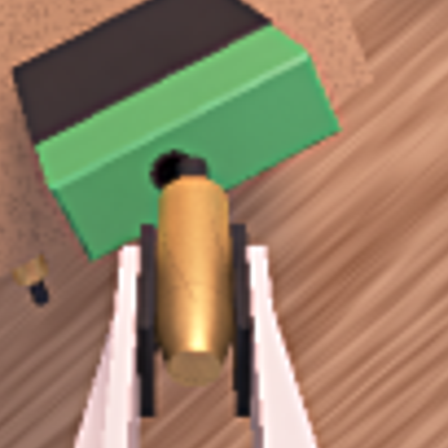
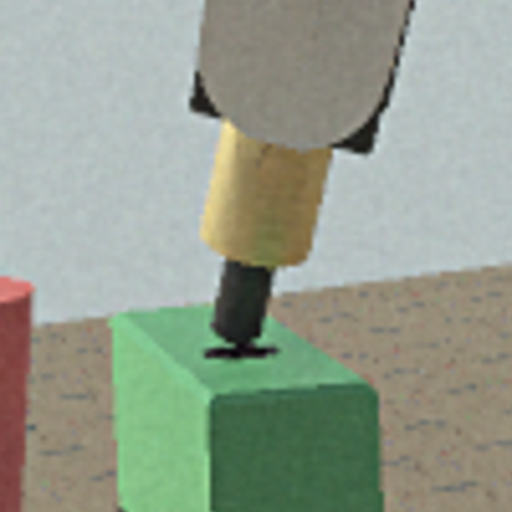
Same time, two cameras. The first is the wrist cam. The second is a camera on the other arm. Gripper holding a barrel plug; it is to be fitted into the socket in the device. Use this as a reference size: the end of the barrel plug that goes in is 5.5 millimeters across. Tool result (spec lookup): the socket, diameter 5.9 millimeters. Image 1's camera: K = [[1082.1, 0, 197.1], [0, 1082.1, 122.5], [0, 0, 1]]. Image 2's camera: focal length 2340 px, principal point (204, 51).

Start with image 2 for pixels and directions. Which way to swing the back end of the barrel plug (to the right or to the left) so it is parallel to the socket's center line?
Left
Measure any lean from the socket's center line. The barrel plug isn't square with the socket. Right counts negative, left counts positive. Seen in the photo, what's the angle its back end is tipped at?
-13.3°
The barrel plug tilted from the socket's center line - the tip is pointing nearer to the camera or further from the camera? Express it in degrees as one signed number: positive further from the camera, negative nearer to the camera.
+16.0
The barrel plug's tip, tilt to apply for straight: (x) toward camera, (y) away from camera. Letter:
x
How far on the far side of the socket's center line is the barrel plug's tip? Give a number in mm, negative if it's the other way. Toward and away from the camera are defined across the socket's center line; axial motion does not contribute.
+4
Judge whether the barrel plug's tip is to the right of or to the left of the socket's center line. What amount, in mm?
1 mm left
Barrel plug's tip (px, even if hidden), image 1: (192, 165)
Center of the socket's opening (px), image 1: (172, 172)
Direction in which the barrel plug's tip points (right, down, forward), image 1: [-0.01, -0.56, 0.83]
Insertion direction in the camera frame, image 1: [-0.23, -0.30, 0.92]
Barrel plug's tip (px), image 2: (234, 336)
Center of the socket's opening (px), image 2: (240, 352)
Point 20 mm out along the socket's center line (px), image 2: (232, 160)
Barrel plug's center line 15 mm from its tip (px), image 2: (262, 207)
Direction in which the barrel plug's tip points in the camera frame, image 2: [-0.19, 0.93, 0.33]
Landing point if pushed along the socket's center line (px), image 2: (235, 345)
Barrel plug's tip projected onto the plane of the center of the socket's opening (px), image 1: (191, 163)
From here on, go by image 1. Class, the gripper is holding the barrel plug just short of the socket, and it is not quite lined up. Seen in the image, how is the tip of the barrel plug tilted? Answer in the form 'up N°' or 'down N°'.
up 16.3°
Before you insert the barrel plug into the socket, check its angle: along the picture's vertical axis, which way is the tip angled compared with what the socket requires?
Up
